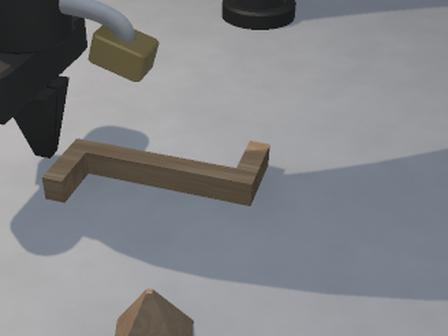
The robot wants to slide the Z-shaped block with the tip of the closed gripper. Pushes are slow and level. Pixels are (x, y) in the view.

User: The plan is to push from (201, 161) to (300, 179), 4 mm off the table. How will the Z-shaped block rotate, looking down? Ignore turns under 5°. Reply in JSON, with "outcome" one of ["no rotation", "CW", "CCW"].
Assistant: {"outcome": "CW"}
